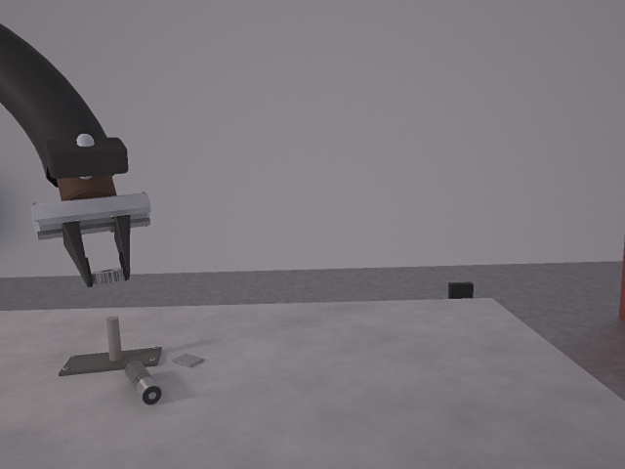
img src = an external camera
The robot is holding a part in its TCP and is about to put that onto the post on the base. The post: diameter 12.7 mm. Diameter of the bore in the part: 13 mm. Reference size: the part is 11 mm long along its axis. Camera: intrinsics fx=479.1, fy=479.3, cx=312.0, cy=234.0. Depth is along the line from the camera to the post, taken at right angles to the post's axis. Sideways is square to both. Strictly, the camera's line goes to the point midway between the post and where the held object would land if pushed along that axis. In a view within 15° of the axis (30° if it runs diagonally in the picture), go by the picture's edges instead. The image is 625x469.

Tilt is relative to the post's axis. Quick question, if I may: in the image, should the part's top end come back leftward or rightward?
It should come back 3° rightward.
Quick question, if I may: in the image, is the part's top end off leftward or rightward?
It is off 3° leftward.
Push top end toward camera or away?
toward
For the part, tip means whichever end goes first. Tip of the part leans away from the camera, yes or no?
No
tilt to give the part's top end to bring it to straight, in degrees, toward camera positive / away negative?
+5°
